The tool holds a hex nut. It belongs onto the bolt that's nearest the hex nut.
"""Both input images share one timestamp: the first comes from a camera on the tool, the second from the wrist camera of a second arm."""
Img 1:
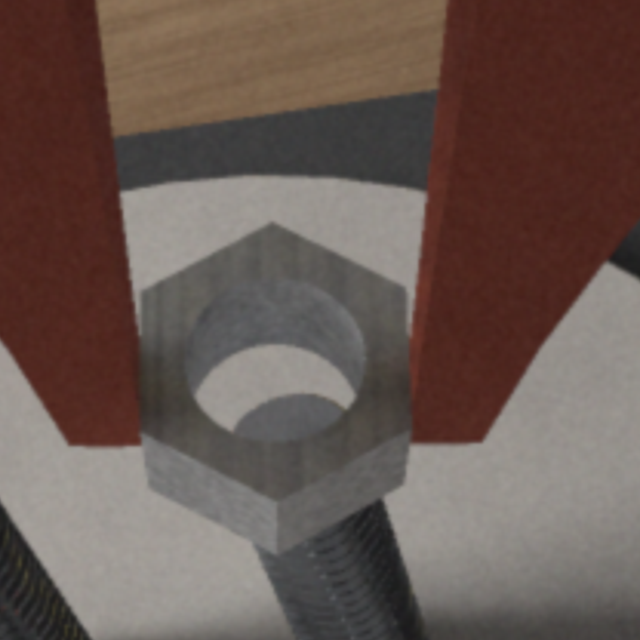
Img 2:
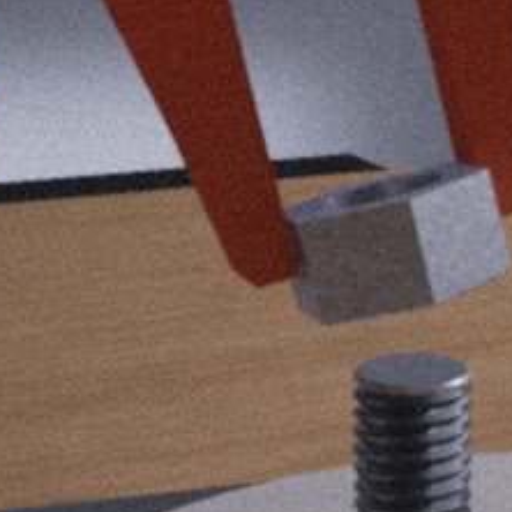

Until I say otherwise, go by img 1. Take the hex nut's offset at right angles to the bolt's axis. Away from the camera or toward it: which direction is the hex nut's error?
Toward the camera.
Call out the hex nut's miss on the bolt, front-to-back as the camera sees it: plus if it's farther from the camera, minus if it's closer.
-1.9 mm
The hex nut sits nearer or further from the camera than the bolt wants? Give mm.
Nearer, 1.9 mm.
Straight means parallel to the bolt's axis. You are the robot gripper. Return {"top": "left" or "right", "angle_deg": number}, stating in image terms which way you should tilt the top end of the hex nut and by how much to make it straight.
{"top": "left", "angle_deg": 9}
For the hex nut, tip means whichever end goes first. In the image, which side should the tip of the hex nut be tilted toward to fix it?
Right
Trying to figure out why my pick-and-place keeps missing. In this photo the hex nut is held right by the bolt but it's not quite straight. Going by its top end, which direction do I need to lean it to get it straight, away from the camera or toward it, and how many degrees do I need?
Away from the camera, 11°
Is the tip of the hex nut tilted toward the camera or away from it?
away
